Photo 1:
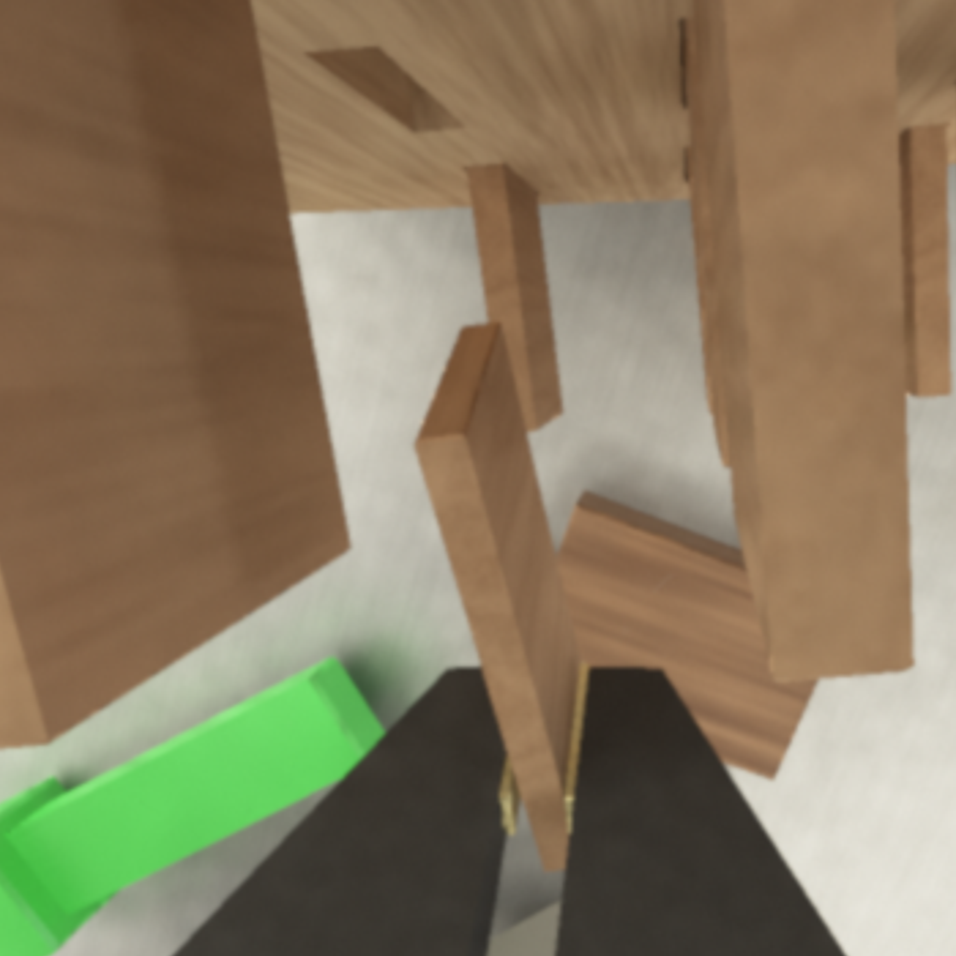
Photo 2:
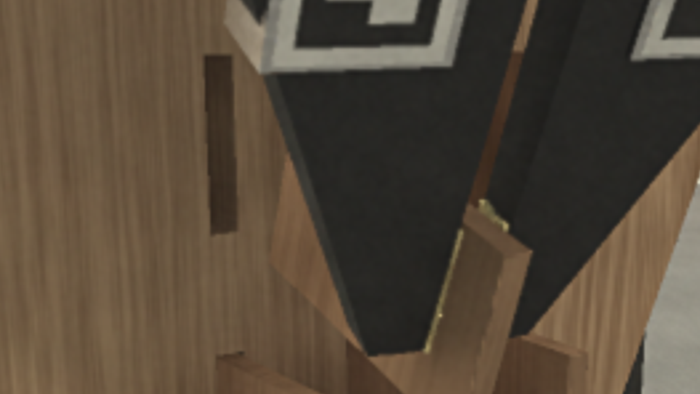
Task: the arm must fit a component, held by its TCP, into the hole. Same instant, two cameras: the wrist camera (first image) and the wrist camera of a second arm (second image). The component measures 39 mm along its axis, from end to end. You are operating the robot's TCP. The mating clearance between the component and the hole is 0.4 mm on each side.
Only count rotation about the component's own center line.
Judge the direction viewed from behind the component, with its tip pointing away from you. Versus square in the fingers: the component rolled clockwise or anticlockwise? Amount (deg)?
clockwise, 3 degrees
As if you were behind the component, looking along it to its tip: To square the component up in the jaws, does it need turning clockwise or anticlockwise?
anticlockwise
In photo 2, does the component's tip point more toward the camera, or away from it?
away
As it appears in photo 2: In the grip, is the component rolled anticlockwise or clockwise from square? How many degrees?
clockwise, 3 degrees
